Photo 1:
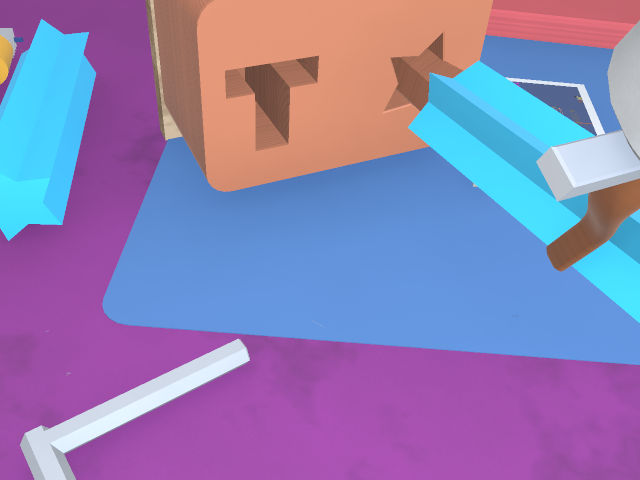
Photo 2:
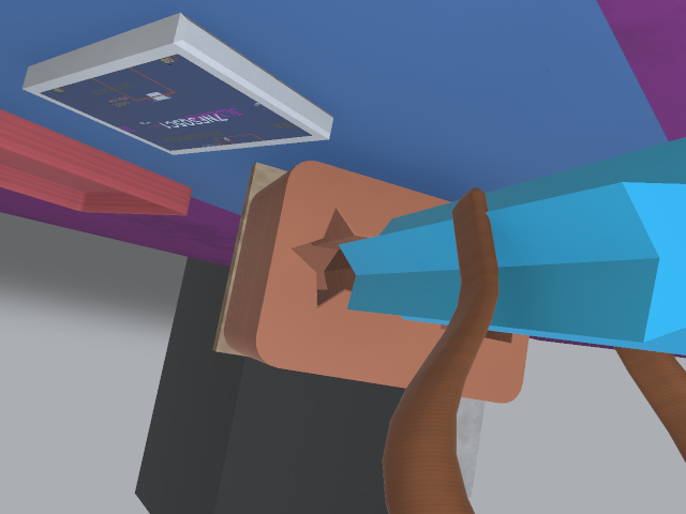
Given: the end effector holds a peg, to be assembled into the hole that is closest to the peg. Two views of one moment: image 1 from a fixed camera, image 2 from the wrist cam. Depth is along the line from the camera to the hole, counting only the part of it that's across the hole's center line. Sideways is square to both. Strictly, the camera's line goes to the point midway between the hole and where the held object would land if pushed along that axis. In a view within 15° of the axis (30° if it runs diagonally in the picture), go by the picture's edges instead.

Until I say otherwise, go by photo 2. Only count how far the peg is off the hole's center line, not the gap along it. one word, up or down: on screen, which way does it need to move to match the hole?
up
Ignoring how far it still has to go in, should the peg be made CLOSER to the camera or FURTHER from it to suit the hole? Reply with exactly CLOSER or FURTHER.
CLOSER
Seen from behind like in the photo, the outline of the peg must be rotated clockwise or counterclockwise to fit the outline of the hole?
counterclockwise
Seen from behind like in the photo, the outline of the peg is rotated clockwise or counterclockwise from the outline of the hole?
clockwise
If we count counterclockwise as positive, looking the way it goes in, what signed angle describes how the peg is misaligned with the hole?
-17°
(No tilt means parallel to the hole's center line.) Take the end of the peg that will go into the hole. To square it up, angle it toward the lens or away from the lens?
Toward the lens
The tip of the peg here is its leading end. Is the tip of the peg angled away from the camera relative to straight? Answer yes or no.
yes
